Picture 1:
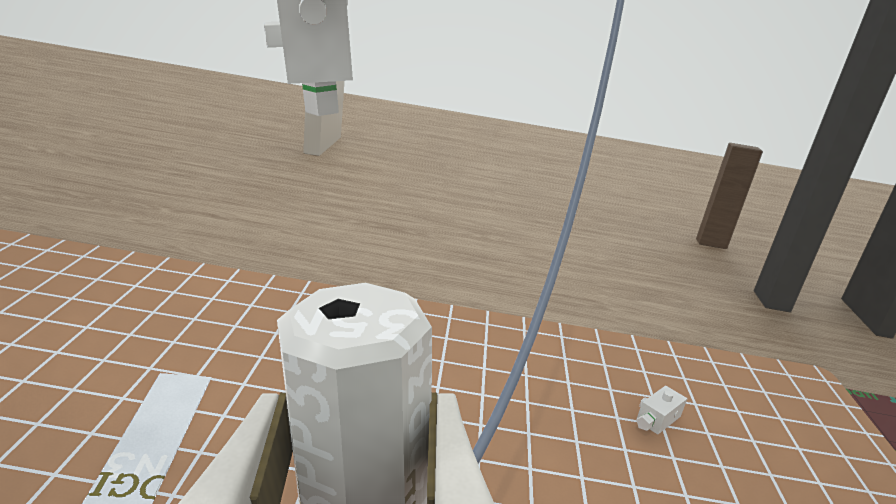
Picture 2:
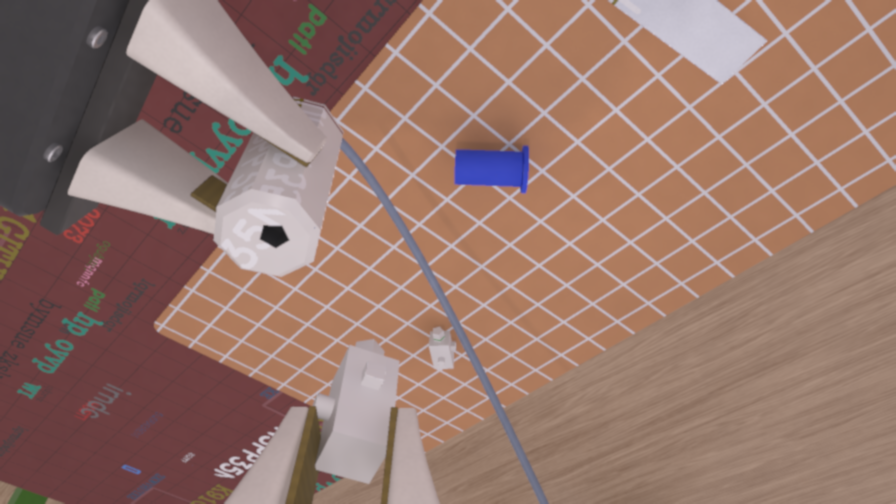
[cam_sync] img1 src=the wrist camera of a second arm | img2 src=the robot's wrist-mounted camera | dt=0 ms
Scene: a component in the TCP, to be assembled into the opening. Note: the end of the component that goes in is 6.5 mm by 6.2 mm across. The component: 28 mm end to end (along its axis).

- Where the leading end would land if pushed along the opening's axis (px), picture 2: (376, 268)
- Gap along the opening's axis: 2.82 cm
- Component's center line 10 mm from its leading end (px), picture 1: (318, 56)
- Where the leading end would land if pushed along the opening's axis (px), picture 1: (333, 246)
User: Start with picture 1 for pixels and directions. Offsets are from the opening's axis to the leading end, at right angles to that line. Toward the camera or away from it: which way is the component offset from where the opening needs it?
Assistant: Away
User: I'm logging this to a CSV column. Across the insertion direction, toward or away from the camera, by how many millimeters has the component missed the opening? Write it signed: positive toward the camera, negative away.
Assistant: -26.3
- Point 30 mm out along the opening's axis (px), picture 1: (328, 135)
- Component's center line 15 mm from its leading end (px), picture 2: (360, 401)
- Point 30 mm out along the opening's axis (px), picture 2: (245, 321)
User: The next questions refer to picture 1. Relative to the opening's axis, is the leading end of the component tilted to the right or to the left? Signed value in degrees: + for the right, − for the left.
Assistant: +2
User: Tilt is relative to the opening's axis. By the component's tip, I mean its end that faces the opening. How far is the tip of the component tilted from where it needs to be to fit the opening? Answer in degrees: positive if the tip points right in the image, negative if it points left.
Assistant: +2°
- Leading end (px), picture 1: (323, 111)
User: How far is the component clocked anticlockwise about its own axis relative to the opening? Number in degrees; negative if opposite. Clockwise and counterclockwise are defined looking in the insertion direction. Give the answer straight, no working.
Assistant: +15
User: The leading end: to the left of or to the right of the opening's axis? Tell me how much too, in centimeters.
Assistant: 0.04 cm left
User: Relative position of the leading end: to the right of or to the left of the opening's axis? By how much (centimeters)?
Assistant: 0.04 cm left
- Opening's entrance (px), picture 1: (340, 309)
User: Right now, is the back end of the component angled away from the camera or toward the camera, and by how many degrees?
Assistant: Toward the camera, 3 degrees
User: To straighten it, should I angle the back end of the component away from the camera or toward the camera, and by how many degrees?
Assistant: Away from the camera, 3 degrees
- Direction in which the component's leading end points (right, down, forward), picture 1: [0.01, 0.88, 0.47]
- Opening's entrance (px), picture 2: (274, 235)
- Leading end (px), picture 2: (368, 349)
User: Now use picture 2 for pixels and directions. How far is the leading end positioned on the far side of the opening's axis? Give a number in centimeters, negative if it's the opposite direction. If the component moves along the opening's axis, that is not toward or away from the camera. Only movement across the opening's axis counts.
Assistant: +0.35
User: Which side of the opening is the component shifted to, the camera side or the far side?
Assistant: The far side, 3.5 mm.
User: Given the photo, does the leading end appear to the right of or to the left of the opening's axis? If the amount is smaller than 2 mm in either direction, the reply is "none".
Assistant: Right
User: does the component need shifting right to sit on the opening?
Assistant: no
